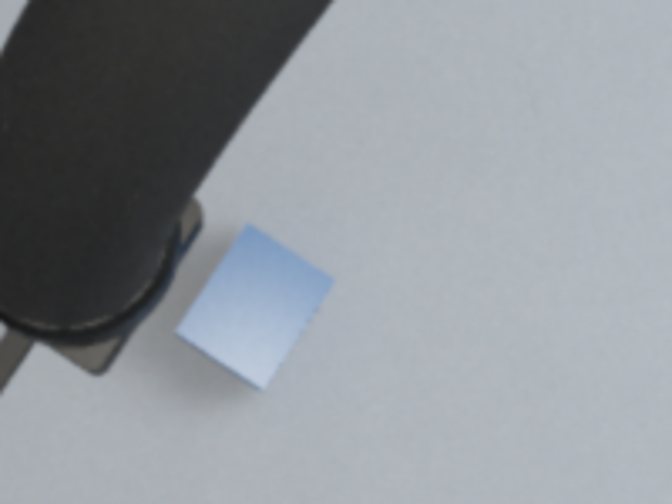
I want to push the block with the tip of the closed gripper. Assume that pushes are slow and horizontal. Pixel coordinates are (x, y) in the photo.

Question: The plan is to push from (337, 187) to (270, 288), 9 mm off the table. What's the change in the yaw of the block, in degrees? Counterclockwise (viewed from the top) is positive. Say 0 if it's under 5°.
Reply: 0
